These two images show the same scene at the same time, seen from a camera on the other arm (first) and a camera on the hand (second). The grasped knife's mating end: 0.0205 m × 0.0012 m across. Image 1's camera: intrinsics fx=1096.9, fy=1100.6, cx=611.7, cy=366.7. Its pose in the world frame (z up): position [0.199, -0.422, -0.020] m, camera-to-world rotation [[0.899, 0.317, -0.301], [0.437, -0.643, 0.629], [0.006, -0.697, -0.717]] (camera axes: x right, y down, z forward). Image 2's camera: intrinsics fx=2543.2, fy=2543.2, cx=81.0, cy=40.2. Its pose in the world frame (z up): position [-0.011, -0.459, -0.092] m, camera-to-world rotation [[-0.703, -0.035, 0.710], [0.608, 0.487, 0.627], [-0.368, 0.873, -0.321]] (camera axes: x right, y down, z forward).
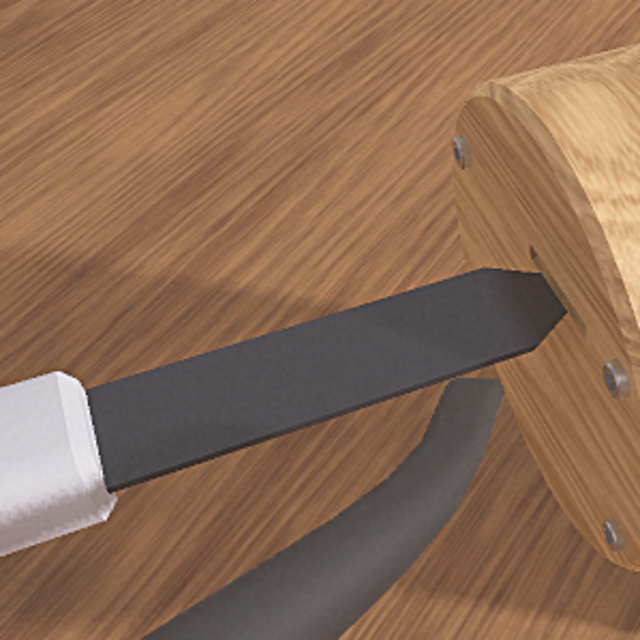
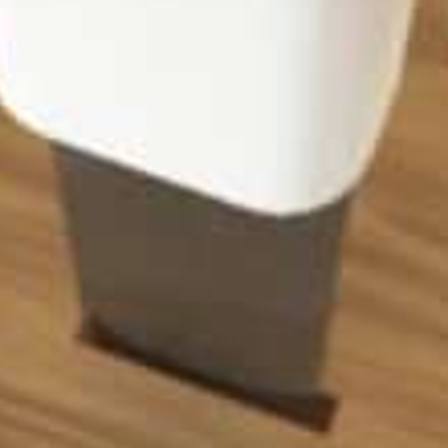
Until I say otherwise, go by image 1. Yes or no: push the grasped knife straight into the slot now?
Yes. It's lined up and straight, so slide it straight in.
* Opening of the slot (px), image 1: [557, 291]
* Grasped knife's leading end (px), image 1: [553, 293]
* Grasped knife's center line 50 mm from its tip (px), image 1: [246, 391]
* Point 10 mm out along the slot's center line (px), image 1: [500, 309]
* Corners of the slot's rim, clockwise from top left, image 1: [529, 242], [587, 326], [587, 343], [530, 258]
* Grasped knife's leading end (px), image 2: [201, 368]
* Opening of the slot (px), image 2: [206, 369]
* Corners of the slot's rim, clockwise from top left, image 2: [88, 303], [341, 398], [327, 436], [72, 341]
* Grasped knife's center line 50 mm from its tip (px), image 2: [197, 182]
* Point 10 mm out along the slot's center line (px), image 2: [205, 339]
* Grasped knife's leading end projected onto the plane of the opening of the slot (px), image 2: [201, 370]
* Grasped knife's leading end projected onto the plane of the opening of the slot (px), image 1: [558, 291]

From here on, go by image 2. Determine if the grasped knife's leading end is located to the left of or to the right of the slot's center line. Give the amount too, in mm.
Left, 0.4 mm
